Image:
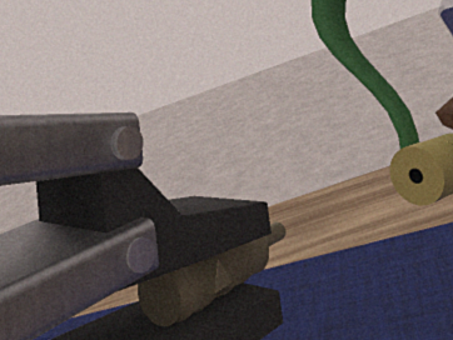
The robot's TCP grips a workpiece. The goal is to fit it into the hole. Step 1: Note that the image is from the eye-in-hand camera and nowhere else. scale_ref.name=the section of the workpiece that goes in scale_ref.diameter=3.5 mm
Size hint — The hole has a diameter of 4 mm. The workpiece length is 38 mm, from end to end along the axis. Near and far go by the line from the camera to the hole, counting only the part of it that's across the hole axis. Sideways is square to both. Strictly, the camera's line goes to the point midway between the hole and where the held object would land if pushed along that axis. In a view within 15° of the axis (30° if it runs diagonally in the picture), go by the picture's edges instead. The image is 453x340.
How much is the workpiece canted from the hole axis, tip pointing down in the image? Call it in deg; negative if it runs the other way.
-4
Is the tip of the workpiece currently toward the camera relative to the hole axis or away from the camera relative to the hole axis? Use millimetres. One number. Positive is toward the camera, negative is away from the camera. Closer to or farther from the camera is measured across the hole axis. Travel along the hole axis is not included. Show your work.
Tip at (278, 230), hole at (415, 175)
Gap along the axis ≈ 52.7 mm
Pushed straight in, it lands at (408, 178)
Its miss has a component of 8.0 px away from the camera
Scale that way ≈ 3.36 px/mm
Offset = 8.0 / 3.36 = 2.4 mm
So: -2.4
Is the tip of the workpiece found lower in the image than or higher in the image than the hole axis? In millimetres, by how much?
0.0 mm
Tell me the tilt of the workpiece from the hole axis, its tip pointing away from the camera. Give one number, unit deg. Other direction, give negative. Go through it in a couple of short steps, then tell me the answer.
If it were straight, the workpiece would be seen about 44° from end-on
It's seen about 34° from end-on
Its rear end leans 44 - 34 = 10° toward the camera, so its tip points away from the camera
So: 10
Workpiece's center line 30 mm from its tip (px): (189, 279)
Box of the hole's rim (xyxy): [408, 168, 423, 183]
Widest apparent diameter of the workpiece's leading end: 19 px
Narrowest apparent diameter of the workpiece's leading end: 14 px
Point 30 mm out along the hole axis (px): (350, 201)
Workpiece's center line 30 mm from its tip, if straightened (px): (165, 275)
